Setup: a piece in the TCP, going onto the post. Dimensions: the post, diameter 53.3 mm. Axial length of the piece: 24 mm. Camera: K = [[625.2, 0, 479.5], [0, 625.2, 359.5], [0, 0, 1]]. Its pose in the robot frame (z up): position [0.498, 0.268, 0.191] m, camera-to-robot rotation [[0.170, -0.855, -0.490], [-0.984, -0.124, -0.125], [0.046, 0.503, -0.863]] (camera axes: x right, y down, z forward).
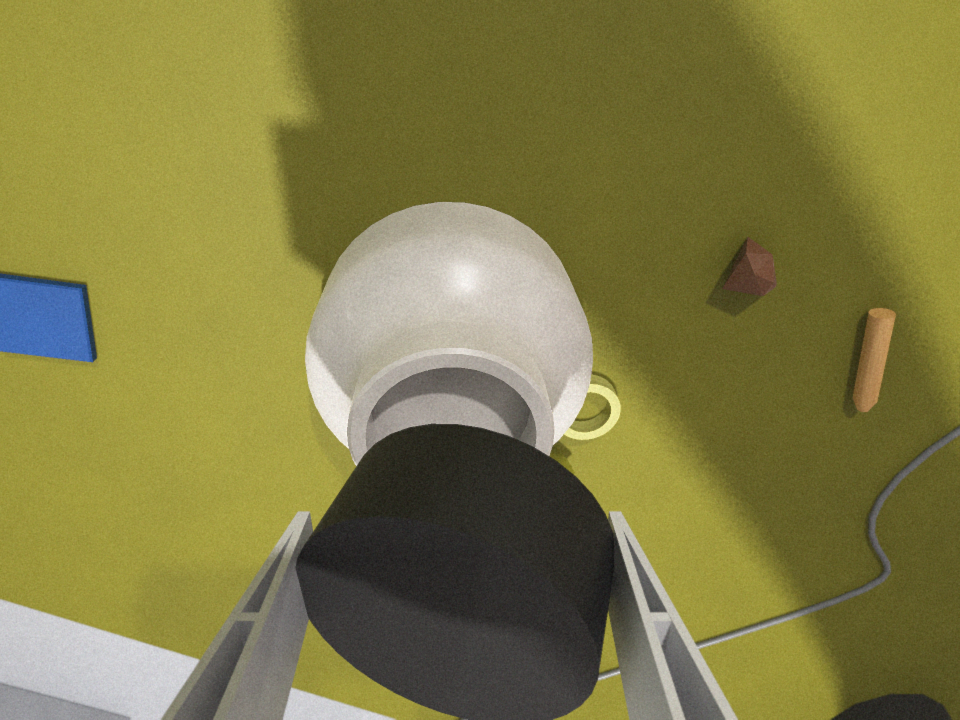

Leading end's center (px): (477, 530)
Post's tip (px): (451, 440)
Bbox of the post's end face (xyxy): [350, 354, 550, 514]
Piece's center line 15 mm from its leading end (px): (455, 589)
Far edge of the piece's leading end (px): (481, 613)
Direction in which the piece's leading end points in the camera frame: [0.29, -0.54, 0.79]
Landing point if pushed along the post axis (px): (472, 438)
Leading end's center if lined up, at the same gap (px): (452, 532)
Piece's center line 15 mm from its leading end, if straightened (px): (480, 588)
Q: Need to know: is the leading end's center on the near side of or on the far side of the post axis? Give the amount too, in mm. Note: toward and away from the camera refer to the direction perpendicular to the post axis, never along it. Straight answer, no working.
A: Near side, 0.3 mm
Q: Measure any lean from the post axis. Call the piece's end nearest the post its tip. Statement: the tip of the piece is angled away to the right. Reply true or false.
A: true
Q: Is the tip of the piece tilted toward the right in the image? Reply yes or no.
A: yes
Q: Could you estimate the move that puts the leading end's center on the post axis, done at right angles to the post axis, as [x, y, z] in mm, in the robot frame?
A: [-1.3, 5.1, 0.0]
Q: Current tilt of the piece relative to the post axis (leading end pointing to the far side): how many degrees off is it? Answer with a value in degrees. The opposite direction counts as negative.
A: -4
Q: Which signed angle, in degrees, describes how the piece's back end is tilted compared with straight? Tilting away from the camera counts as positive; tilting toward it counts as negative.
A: +4°
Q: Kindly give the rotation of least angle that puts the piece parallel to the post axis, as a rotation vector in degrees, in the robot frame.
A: [18, 7, 0]
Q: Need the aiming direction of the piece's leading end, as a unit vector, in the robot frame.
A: [0.12, -0.32, -0.94]
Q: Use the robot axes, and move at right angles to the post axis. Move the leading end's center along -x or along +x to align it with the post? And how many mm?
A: -x, 1.3 mm
